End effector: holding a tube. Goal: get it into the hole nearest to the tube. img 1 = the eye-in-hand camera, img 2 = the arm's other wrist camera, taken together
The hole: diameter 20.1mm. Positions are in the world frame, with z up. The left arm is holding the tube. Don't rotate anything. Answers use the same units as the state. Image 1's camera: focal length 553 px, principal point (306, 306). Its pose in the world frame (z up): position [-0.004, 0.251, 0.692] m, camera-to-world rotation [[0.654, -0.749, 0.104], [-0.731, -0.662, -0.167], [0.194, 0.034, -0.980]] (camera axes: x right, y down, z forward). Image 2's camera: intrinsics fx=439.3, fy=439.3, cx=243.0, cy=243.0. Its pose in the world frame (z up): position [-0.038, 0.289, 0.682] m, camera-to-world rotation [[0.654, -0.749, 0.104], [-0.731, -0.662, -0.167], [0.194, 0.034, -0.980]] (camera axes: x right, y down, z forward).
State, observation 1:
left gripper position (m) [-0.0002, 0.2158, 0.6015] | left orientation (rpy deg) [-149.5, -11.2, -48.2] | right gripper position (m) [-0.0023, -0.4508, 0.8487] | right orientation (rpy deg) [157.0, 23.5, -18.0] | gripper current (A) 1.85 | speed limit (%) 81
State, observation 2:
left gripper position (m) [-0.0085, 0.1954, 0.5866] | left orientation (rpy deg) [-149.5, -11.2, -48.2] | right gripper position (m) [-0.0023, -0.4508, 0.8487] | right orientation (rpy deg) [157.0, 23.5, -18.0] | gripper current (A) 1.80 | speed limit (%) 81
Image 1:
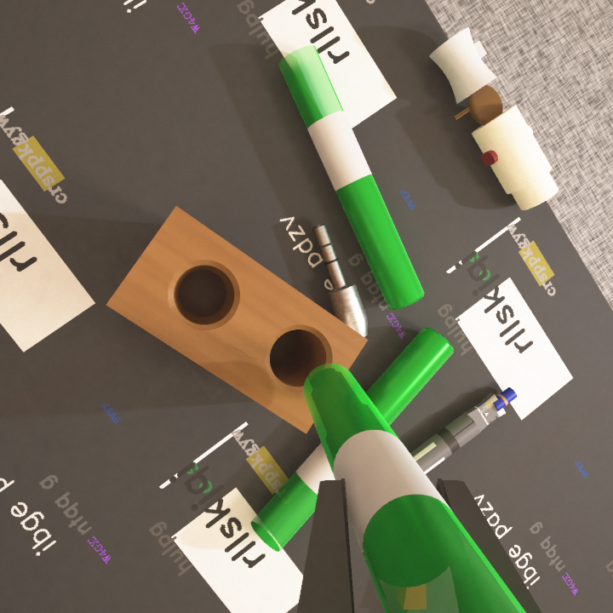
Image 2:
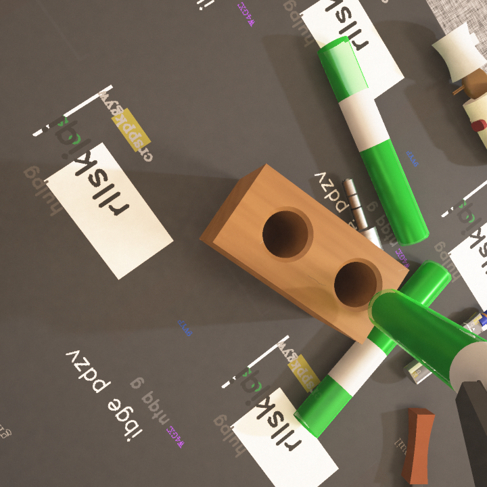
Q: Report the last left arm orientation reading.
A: [-149.5, -11.2, -48.2]

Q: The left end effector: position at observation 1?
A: [-0.0002, 0.2158, 0.6015]

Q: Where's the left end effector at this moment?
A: [-0.0085, 0.1954, 0.5866]
